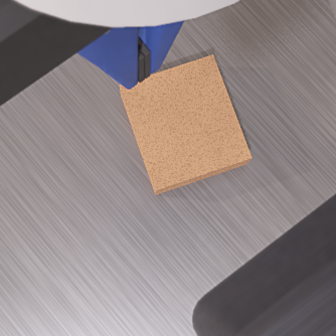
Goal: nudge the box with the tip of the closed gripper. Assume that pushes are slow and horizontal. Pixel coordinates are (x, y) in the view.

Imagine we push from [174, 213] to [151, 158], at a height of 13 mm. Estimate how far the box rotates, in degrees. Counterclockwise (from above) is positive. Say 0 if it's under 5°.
-19

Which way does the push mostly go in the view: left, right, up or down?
up
